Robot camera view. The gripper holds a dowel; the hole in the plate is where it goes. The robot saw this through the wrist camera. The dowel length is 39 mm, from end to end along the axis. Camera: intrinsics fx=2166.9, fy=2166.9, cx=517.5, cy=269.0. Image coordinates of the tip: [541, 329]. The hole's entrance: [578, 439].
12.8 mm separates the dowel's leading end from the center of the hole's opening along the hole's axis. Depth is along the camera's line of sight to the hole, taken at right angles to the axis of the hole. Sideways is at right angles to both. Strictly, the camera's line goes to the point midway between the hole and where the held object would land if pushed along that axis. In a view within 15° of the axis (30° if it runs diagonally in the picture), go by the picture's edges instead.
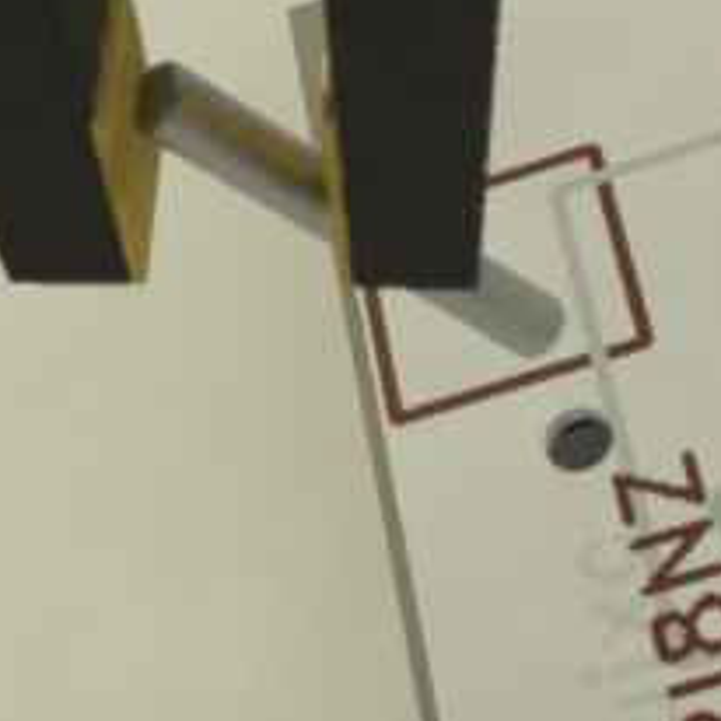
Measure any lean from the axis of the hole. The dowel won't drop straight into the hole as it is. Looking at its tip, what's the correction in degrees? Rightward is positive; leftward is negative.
-22°

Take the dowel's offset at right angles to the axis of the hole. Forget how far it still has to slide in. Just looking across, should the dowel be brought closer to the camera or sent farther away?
closer

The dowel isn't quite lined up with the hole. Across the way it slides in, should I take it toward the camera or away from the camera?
toward

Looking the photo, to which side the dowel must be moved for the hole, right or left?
Left

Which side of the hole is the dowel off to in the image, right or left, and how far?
Right, 1.4 mm
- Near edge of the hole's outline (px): [592, 467]
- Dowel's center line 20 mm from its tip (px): [361, 220]
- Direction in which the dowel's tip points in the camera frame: [0.62, 0.39, 0.68]
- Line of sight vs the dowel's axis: 46°
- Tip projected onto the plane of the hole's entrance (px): [579, 404]
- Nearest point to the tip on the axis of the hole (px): [539, 365]
